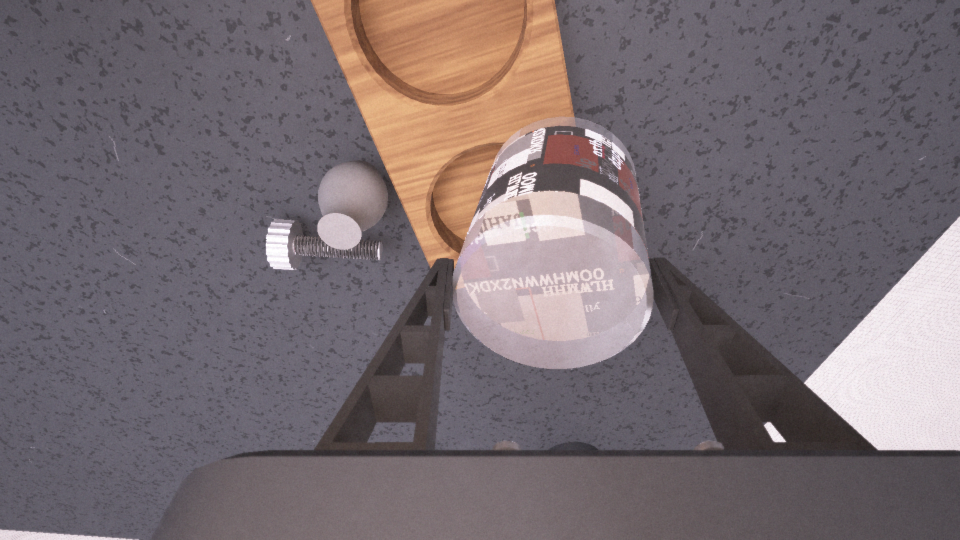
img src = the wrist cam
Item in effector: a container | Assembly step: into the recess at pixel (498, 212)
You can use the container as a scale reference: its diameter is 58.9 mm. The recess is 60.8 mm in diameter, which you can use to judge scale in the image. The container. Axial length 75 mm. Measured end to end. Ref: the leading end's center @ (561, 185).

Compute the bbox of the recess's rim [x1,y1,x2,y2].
[430, 147, 567, 266]
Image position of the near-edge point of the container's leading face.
(554, 120)
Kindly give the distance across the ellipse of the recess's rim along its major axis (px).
137
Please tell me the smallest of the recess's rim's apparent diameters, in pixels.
118
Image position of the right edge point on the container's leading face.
(630, 179)
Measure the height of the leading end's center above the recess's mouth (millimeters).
7.1
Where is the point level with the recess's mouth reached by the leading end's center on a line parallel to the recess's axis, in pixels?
(558, 177)
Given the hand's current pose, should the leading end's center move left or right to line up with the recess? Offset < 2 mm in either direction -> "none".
Left
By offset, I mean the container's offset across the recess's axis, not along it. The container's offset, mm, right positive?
27.9 mm
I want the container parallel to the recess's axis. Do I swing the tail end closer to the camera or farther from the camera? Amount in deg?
2 deg farther
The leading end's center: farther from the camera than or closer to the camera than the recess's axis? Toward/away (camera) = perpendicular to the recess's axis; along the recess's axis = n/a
Closer
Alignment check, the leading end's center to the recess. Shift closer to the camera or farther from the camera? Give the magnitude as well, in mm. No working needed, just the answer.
11.5 mm farther
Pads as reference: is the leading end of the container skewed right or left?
Right
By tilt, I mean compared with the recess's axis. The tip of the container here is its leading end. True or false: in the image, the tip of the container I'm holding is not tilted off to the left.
True
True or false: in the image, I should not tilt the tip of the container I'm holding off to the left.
False
